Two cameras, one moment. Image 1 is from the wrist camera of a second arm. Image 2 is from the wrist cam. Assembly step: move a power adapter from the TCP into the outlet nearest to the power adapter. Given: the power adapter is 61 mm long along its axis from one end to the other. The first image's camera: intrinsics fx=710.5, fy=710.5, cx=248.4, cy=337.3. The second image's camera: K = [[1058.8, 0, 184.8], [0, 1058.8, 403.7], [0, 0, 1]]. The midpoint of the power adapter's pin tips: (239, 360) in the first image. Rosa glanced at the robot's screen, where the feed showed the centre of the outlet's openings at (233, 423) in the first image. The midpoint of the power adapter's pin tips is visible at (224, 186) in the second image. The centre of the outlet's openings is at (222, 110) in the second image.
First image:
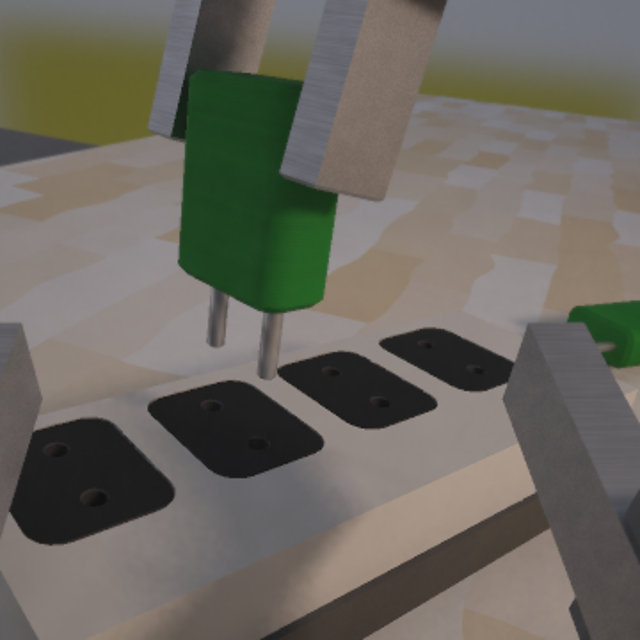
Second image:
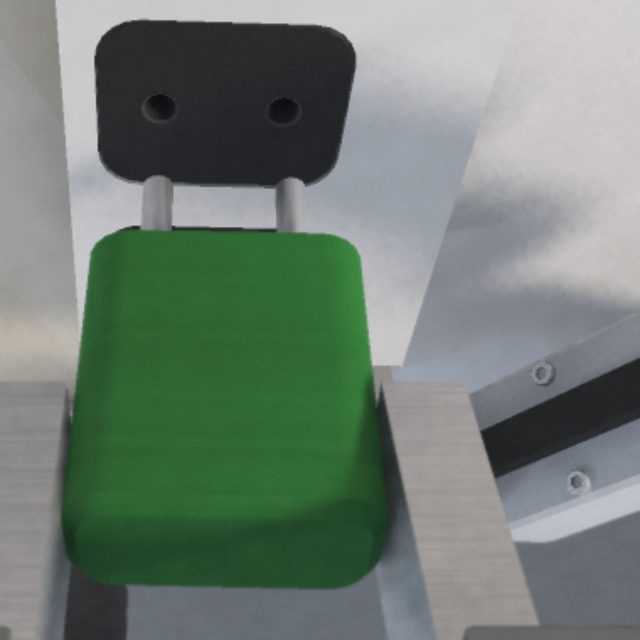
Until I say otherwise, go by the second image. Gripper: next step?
It's lined up and straight, so guide it straight in.
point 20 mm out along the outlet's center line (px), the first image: (240, 347)
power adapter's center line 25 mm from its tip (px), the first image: (250, 254)
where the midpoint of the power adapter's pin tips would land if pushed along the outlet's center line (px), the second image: (222, 110)
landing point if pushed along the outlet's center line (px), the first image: (233, 423)
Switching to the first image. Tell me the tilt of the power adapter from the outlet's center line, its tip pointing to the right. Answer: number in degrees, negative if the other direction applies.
-0.5
